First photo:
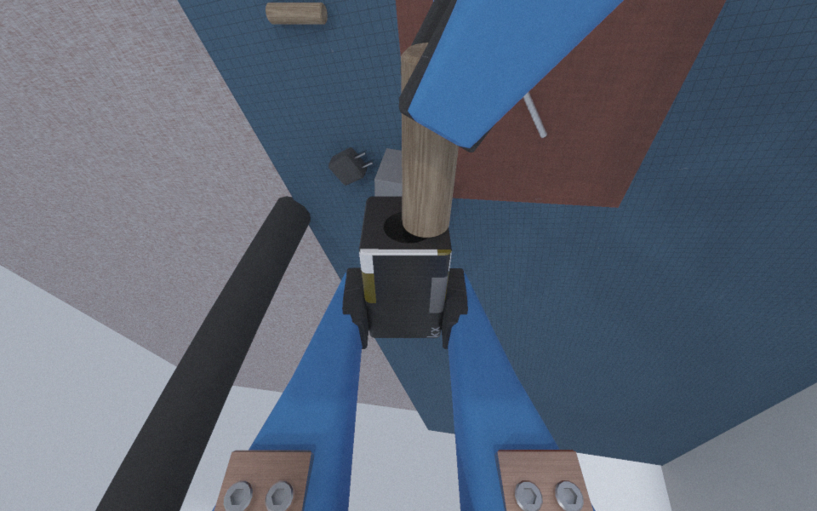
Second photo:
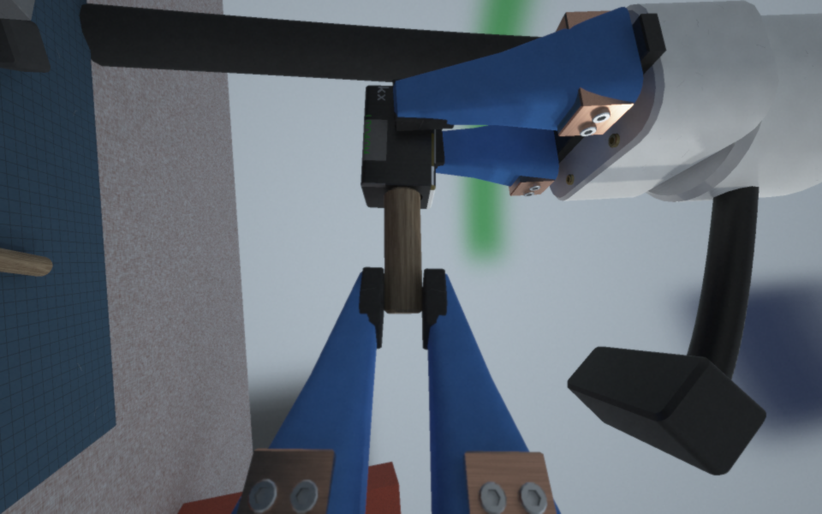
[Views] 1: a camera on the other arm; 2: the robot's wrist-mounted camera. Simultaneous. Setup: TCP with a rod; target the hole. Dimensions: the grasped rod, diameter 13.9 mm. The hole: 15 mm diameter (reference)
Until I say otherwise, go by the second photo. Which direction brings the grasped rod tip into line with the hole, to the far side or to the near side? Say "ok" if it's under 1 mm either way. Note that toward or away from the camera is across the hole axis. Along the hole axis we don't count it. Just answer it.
far side
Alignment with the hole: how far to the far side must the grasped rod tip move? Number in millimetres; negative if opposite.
5.0
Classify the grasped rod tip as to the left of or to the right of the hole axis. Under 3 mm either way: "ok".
ok
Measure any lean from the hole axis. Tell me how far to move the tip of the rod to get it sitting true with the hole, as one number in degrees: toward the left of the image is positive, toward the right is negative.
-2°
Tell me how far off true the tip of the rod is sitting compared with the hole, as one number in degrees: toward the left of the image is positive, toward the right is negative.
2°
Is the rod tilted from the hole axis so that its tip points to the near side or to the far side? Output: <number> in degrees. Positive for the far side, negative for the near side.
0
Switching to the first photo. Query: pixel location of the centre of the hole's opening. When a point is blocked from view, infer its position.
(408, 226)
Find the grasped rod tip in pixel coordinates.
(425, 224)
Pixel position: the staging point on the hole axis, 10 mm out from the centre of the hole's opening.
(409, 198)
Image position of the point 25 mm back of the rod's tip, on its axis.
(429, 146)
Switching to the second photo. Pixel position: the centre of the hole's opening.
(403, 197)
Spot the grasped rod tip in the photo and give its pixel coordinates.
(402, 193)
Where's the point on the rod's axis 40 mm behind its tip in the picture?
(403, 297)
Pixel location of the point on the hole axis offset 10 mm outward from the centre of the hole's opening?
(403, 221)
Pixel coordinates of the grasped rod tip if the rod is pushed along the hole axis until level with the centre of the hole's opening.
(402, 192)
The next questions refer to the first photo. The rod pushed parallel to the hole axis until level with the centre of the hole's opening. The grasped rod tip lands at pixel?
(425, 225)
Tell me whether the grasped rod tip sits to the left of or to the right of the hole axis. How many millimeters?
right, 5.0 mm
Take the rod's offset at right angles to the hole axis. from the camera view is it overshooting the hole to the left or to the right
to the right
